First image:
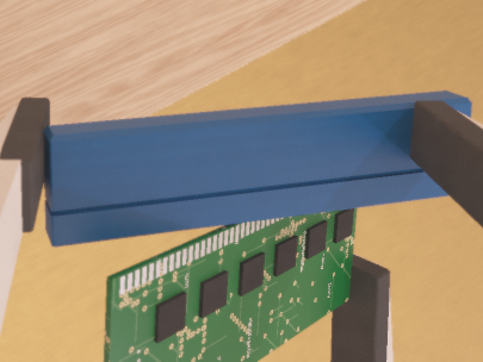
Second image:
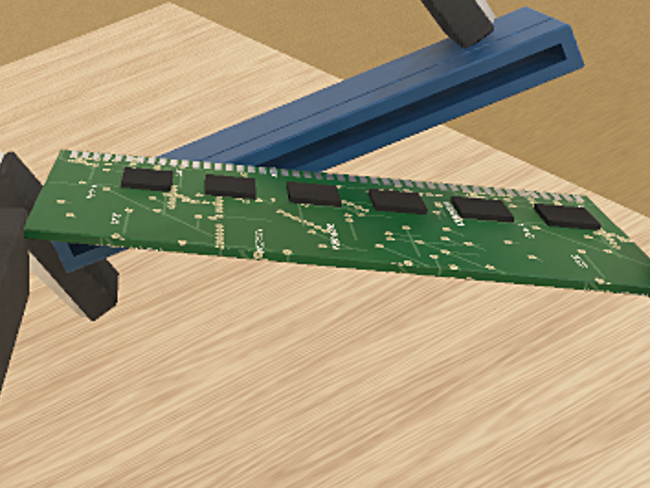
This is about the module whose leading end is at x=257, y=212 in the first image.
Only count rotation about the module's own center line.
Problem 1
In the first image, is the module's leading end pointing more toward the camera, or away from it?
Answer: toward
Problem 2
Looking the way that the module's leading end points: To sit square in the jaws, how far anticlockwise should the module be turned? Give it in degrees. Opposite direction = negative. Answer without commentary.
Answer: 4
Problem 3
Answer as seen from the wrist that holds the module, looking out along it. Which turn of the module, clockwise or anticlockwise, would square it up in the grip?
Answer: anticlockwise
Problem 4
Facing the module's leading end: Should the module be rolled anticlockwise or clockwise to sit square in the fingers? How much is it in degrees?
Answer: clockwise, 4°
